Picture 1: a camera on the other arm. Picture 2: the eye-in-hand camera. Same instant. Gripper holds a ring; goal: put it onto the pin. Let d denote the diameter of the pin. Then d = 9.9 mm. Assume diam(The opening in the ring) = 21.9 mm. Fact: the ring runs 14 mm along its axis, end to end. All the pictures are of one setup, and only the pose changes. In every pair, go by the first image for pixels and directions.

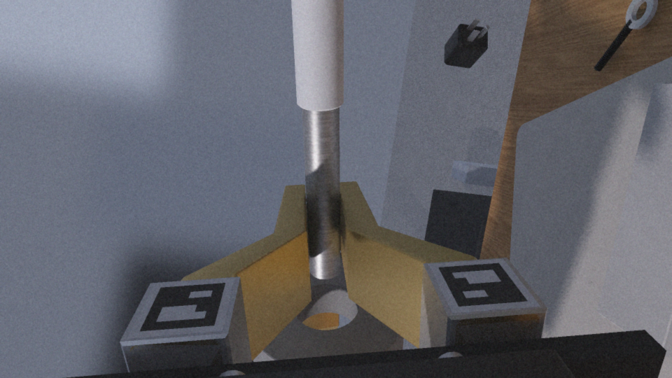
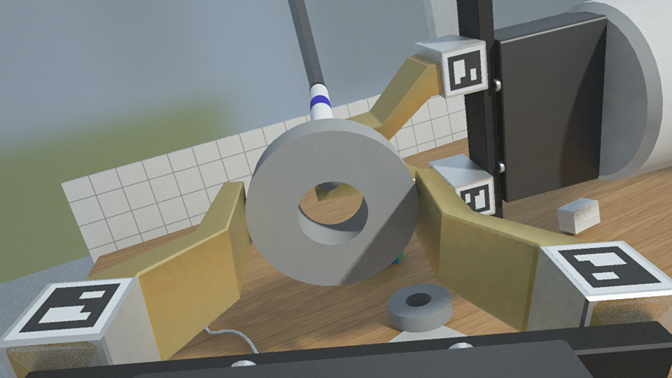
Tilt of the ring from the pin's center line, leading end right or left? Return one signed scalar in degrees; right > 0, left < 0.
0
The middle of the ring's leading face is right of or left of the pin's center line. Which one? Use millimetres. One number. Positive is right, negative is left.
0.0
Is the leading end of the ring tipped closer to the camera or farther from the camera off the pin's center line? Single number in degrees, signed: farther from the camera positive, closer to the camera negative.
0
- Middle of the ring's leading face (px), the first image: (326, 305)
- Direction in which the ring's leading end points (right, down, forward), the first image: [-0.01, -0.88, -0.48]

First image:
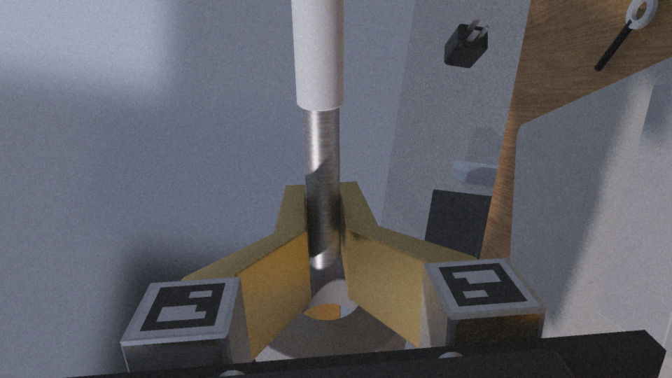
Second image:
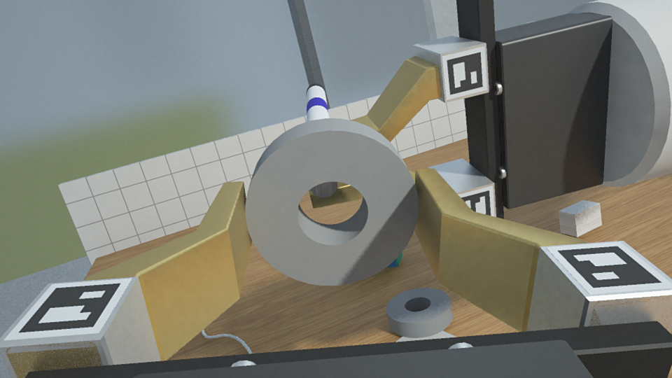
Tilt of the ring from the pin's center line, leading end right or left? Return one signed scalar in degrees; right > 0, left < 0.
0
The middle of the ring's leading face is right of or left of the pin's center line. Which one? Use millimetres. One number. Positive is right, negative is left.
0.5
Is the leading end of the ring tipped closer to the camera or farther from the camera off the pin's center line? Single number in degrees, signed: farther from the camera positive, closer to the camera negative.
0
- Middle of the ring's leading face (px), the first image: (327, 295)
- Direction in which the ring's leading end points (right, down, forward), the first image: [-0.01, -0.88, -0.48]
